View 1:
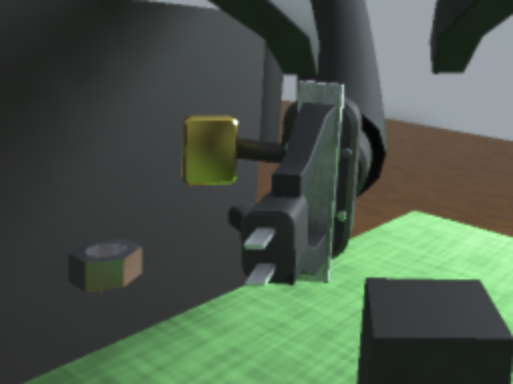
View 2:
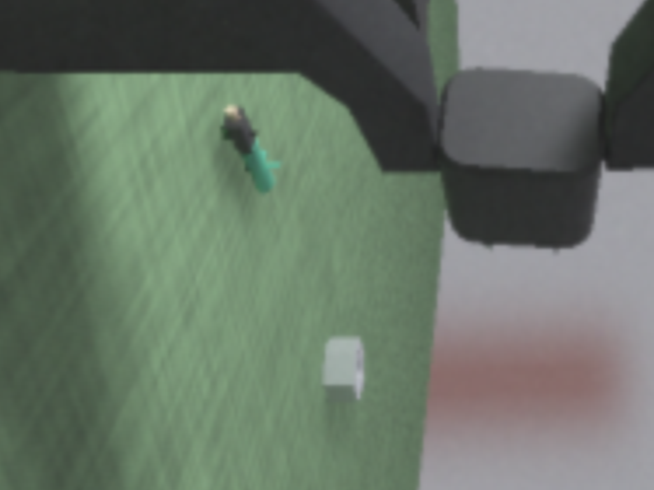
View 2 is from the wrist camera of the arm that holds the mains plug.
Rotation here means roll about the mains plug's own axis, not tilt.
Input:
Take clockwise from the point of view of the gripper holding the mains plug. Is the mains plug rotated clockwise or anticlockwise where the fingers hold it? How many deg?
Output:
clockwise, 5 degrees
